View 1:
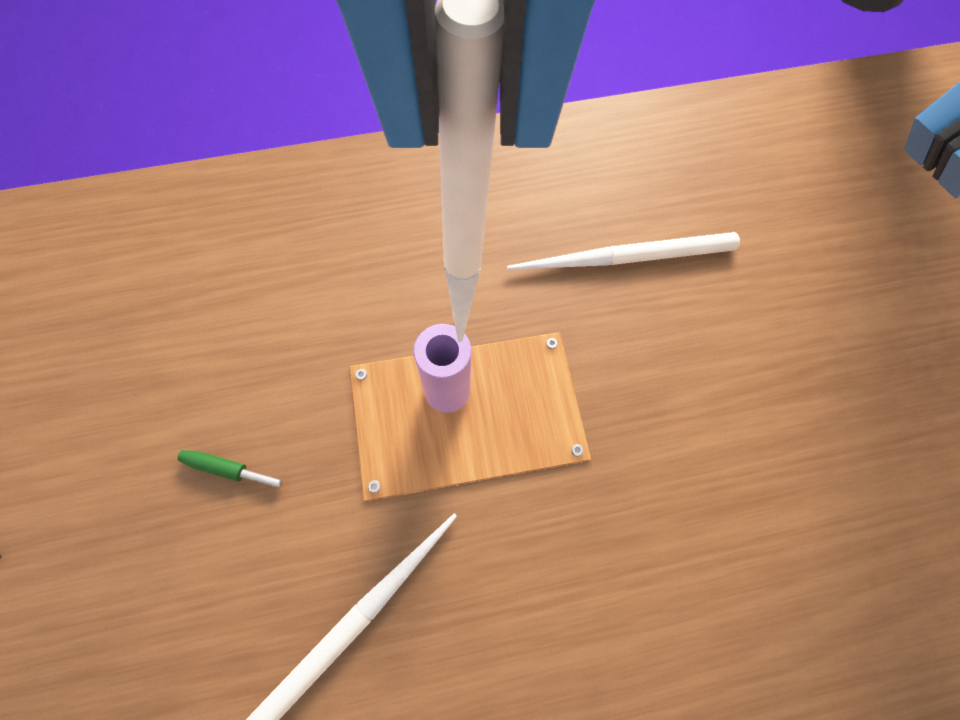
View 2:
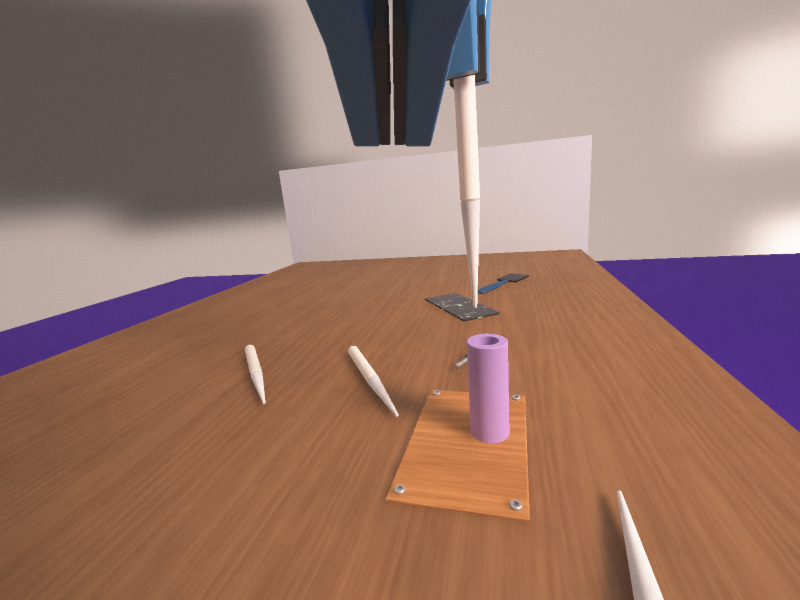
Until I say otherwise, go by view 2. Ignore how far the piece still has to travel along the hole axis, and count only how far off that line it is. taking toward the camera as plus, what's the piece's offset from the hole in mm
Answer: +6 mm
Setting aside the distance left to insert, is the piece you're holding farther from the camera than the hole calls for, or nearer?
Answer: Nearer
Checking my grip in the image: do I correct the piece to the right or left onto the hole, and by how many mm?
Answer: Right, 5 mm
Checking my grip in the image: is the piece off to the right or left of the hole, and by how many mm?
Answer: Left, 5 mm
